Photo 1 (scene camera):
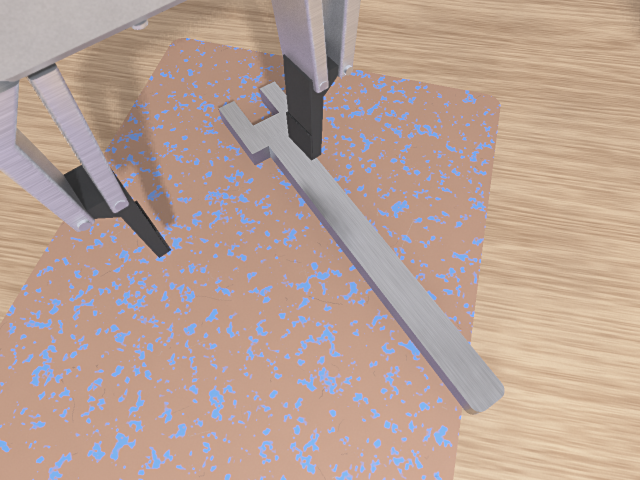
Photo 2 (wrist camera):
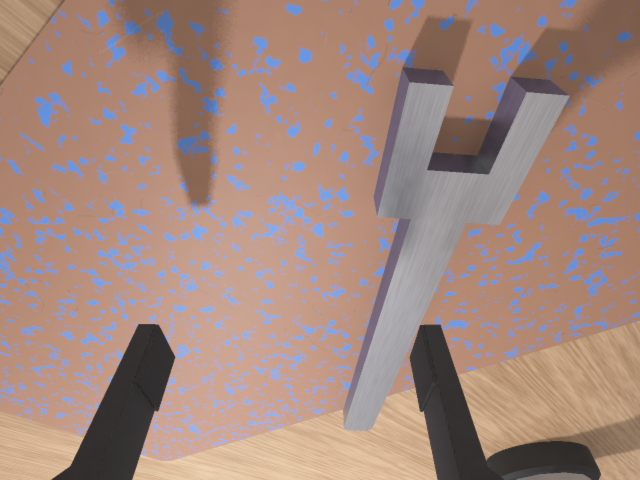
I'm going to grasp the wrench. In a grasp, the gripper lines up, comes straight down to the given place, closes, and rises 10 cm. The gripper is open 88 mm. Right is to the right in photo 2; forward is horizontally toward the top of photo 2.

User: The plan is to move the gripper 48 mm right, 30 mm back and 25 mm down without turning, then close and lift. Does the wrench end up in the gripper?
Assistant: No.

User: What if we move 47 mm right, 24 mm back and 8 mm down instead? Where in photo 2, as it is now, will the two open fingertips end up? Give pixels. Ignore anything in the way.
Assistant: (301, 356) and (512, 357)

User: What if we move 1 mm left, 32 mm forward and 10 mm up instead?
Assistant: (121, 310) and (438, 311)

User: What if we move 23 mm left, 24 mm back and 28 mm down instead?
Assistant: (151, 315) and (343, 316)

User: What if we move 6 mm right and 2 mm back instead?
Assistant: (187, 344) and (430, 344)
